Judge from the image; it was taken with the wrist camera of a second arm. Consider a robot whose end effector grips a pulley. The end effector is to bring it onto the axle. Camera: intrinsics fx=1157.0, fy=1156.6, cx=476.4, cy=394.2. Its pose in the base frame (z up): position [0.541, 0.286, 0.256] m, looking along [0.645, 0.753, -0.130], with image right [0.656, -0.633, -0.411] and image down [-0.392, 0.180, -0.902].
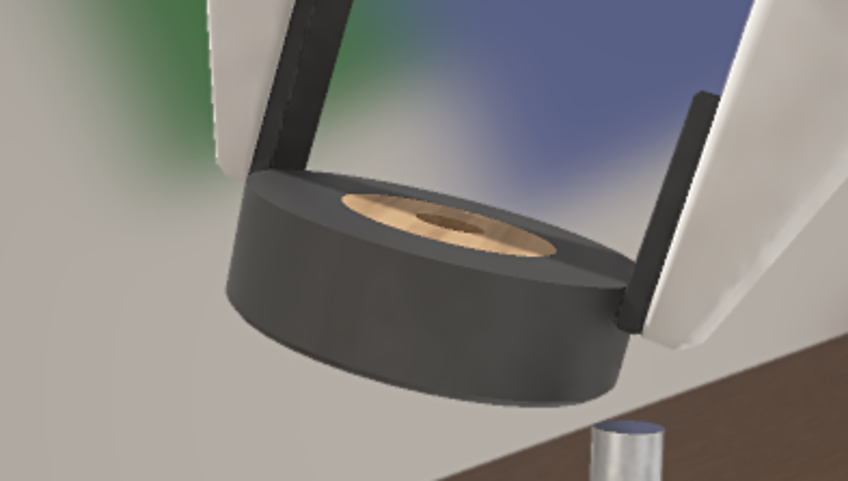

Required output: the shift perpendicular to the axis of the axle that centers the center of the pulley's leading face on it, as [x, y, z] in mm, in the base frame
[1.2, -20.9, -7.9]
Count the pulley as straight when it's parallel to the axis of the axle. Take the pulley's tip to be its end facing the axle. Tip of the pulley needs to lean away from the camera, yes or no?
No
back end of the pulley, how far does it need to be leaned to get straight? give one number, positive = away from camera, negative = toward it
+7°
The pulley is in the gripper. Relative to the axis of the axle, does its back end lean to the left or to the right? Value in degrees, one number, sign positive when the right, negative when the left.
12
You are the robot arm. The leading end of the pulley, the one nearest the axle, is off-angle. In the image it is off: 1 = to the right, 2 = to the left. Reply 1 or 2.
2
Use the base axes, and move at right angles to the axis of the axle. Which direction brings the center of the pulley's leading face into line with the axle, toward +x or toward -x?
+x
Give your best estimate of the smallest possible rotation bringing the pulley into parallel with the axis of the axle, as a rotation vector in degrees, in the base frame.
[-13, -4, 3]
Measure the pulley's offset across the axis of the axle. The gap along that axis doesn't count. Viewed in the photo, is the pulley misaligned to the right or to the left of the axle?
Left
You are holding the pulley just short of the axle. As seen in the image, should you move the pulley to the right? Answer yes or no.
Yes
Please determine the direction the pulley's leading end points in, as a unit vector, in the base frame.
[-0.33, 0.54, -0.78]
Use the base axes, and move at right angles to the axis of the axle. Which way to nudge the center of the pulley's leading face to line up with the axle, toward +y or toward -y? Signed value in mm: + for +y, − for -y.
-21
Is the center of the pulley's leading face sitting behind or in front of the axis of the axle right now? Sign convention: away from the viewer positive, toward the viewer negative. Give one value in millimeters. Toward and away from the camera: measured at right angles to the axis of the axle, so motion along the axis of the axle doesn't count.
13
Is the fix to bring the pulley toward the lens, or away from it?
Toward the lens, 13 mm.
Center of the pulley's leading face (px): (423, 335)
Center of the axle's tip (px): (628, 427)
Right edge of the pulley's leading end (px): (614, 383)
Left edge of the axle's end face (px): (592, 425)
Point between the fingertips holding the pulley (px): (441, 255)
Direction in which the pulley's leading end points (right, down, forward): [-0.24, 0.93, 0.29]
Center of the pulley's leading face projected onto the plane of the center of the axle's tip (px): (421, 391)
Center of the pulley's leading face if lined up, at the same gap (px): (631, 363)
